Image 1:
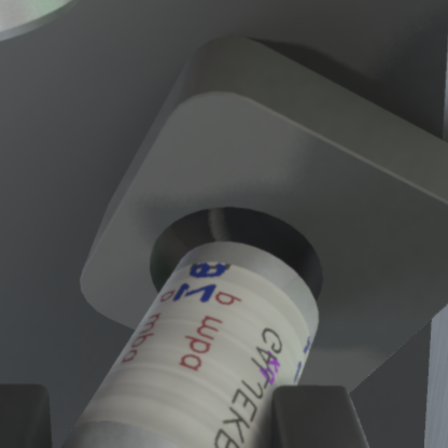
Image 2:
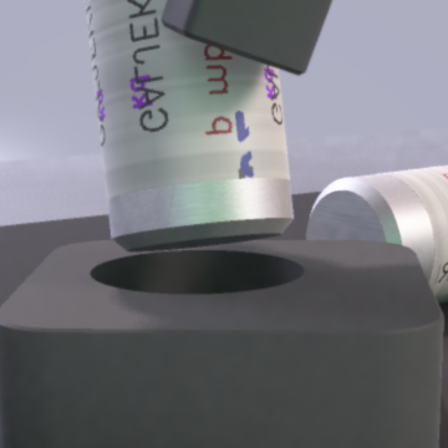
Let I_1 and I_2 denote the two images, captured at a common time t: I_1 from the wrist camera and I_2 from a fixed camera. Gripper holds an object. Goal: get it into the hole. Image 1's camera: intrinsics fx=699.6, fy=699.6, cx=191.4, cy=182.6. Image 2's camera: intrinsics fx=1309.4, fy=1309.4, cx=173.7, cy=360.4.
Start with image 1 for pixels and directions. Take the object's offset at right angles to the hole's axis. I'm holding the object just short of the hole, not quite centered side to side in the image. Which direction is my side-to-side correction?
Leftward.
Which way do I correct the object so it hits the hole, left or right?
left
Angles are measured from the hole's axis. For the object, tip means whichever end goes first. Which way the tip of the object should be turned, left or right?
It should be turned to the left.
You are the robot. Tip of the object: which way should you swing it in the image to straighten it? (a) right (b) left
b
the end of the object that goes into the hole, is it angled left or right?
right
